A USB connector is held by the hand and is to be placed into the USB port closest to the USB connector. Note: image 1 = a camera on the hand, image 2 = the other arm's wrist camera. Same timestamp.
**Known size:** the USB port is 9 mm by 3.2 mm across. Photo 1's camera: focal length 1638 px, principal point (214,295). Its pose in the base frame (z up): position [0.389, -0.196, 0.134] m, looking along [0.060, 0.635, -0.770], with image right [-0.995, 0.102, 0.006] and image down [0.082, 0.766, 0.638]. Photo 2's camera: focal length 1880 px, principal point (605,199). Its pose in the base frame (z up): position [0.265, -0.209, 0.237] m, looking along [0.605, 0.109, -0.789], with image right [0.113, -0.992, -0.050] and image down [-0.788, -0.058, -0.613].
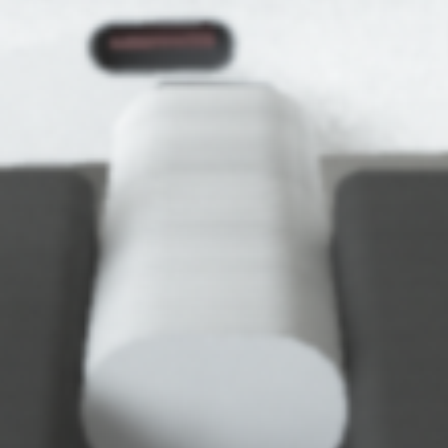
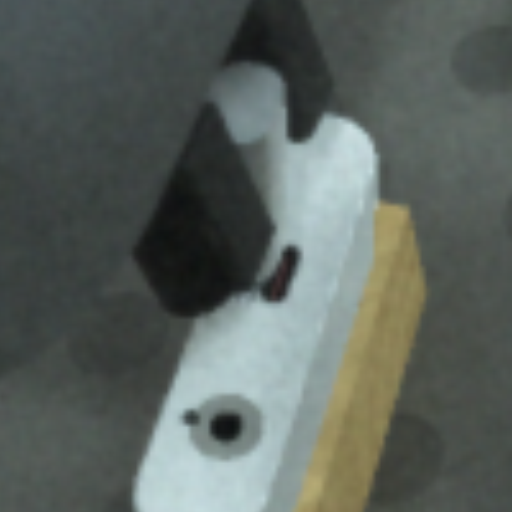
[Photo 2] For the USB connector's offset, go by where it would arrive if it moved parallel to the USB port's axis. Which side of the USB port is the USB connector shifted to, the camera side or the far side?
The camera side, 2.3 mm.
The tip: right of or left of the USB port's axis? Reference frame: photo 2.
left
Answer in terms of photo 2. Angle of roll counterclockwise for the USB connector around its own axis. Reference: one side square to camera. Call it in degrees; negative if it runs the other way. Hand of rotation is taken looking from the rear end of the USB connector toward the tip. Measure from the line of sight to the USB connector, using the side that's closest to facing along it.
-22
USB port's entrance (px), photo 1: (162,46)
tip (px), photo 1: (215,97)
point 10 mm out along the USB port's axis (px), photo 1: (157,111)
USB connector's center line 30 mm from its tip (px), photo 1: (214,352)
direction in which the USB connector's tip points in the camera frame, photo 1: [0.00, -0.50, 0.87]
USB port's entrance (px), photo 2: (279,273)
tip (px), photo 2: (252,279)
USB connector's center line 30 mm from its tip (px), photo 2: (243,130)
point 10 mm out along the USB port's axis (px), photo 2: (277,228)
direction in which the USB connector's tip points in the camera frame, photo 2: [-0.12, 0.59, 0.80]
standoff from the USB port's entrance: 2.7 mm
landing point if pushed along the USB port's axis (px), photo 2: (253,290)
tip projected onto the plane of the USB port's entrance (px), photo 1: (215,81)
